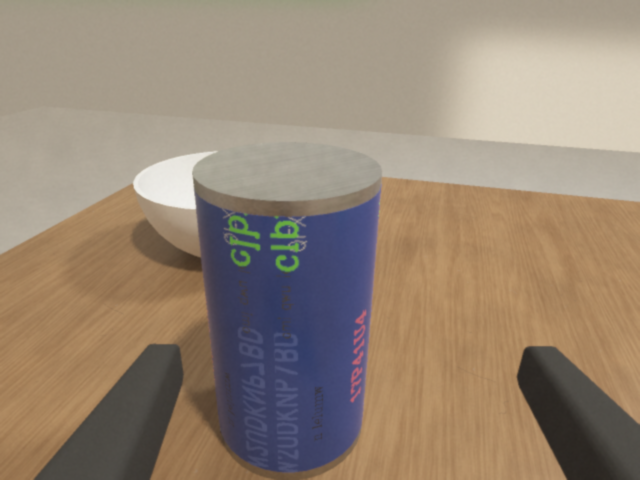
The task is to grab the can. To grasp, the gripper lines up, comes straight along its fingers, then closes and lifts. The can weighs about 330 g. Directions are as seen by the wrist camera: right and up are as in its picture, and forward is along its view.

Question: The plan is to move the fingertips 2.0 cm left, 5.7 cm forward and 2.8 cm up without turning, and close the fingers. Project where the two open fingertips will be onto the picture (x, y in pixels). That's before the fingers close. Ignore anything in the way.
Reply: [173, 241] and [398, 243]

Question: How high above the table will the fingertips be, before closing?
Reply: 9.6 cm

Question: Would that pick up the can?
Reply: Yes.
